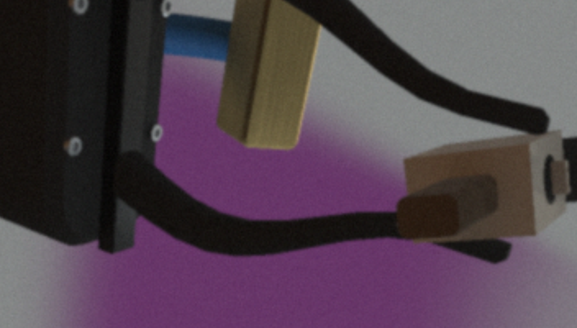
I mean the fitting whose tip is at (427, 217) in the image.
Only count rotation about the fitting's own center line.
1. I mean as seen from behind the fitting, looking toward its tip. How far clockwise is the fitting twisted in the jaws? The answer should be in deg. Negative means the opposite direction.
21
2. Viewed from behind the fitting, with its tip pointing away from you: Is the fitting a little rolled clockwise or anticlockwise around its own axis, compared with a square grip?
clockwise
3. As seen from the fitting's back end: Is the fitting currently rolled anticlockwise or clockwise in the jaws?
clockwise
